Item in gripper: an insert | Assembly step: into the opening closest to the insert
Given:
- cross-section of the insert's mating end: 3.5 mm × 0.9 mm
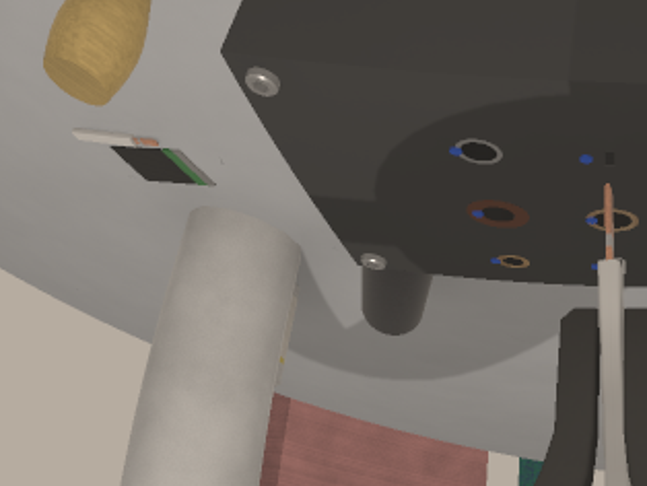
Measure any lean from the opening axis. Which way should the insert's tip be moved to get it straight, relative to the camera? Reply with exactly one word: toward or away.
away
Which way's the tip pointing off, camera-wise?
Toward the camera.
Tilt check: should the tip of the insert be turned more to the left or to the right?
right
